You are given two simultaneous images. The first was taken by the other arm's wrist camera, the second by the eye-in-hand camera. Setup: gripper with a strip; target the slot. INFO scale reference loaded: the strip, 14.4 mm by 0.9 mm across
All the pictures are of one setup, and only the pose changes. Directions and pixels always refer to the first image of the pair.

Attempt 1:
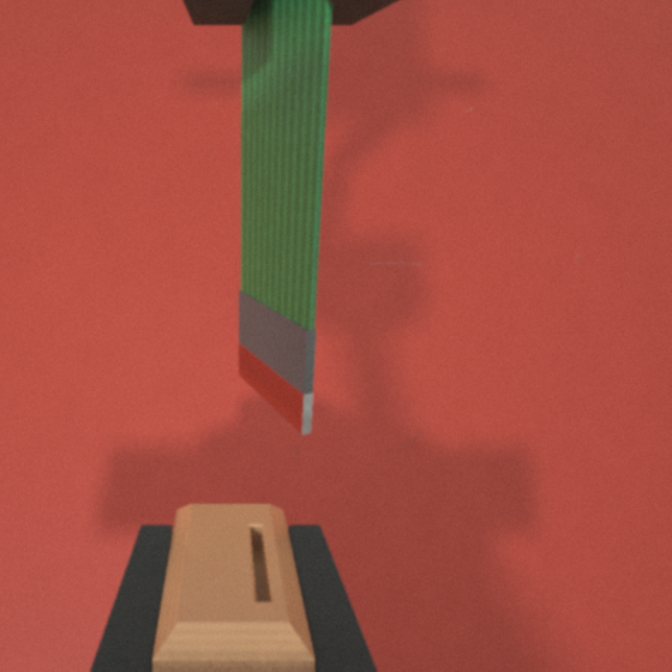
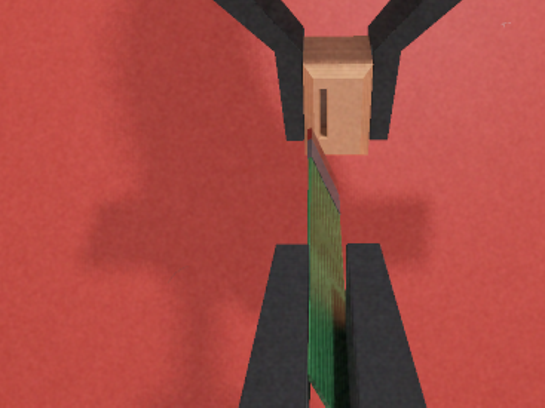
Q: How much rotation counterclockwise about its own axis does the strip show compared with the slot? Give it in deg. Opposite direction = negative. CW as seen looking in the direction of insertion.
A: 22
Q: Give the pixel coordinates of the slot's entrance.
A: [259, 558]
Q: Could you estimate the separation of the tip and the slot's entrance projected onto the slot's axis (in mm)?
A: 24 mm

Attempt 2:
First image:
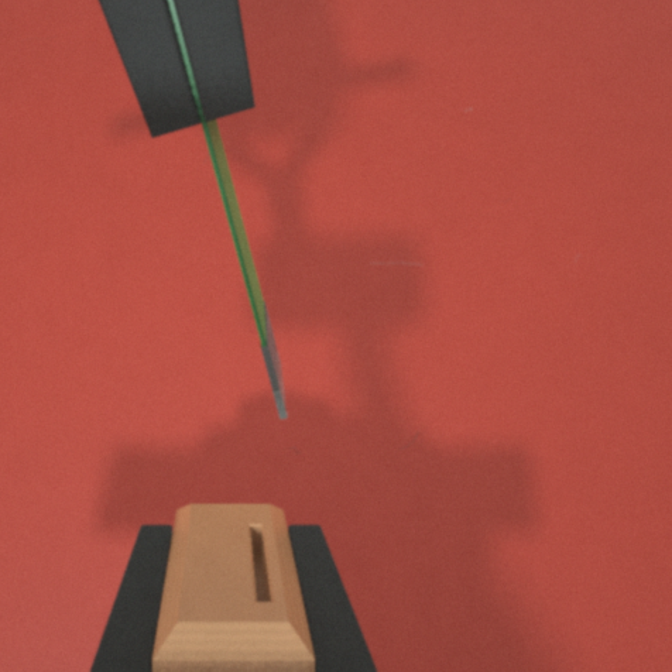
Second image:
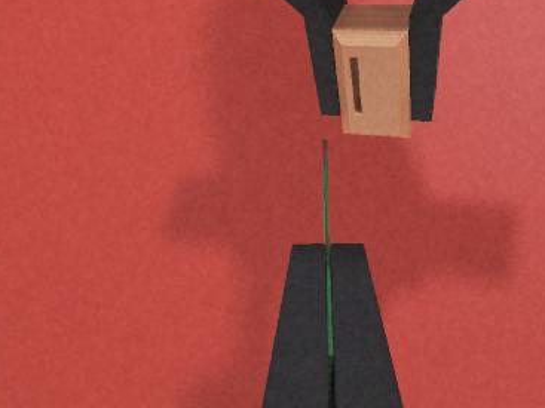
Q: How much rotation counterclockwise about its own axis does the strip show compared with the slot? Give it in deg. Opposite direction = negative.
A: -4
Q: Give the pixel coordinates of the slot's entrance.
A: [259, 558]
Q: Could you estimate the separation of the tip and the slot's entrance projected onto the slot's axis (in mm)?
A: 20 mm

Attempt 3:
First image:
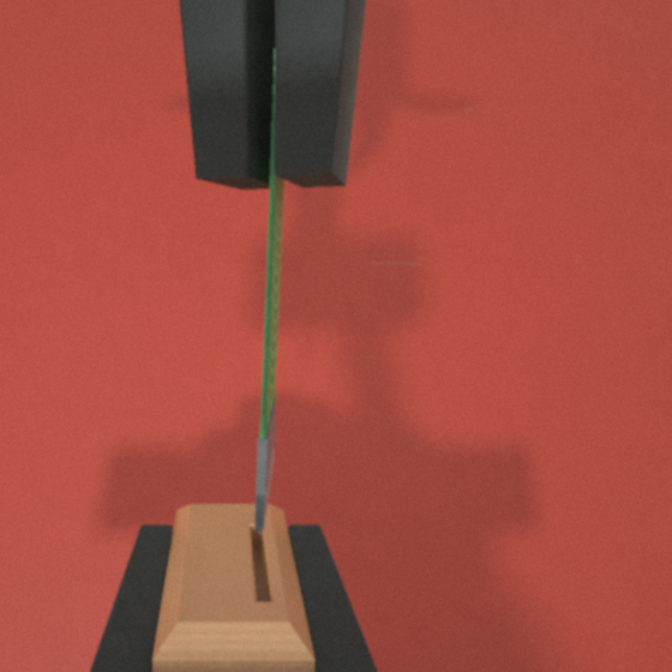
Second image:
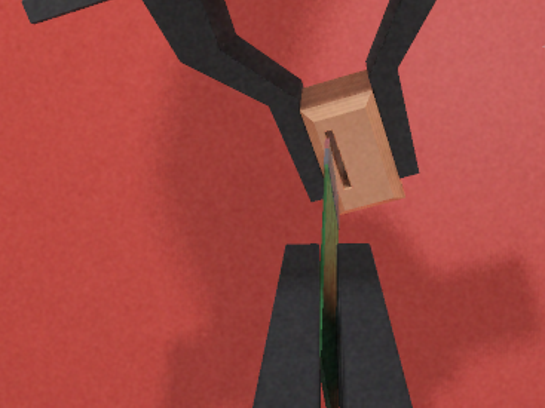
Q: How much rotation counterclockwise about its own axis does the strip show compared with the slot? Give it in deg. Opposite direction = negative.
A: -9
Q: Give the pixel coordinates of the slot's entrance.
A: [259, 558]
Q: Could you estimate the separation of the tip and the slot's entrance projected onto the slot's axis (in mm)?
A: 11 mm

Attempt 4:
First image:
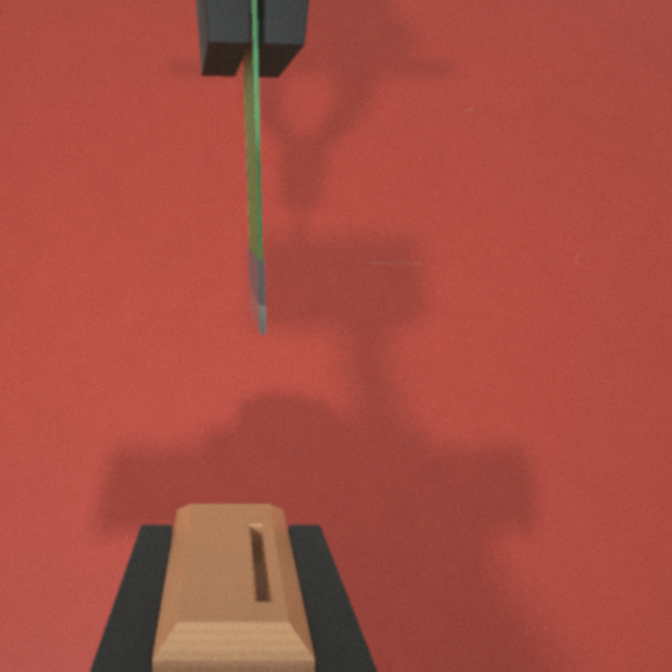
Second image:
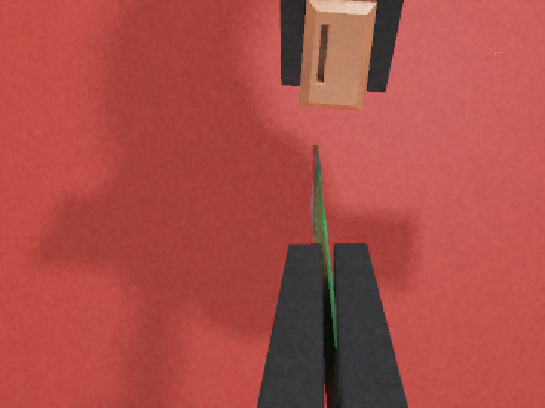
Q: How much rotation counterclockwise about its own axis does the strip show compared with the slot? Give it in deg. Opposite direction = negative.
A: 2
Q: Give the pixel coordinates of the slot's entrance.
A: [259, 558]
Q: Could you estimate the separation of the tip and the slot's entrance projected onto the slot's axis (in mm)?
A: 28 mm
